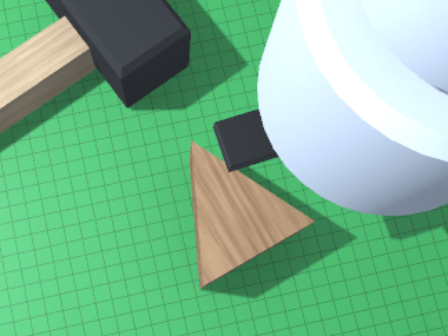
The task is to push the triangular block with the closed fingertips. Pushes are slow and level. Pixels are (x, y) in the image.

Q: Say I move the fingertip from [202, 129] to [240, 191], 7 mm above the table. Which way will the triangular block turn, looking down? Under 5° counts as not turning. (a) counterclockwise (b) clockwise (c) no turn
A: c
